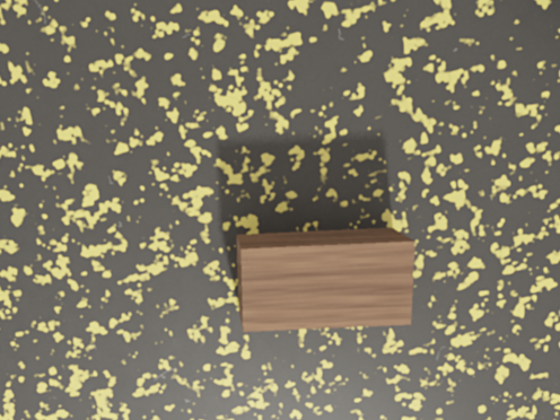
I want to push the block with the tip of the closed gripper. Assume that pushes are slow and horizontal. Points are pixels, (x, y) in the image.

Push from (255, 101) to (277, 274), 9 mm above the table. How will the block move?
It slides, and turns counterclockwise by about 40° (seen from above).
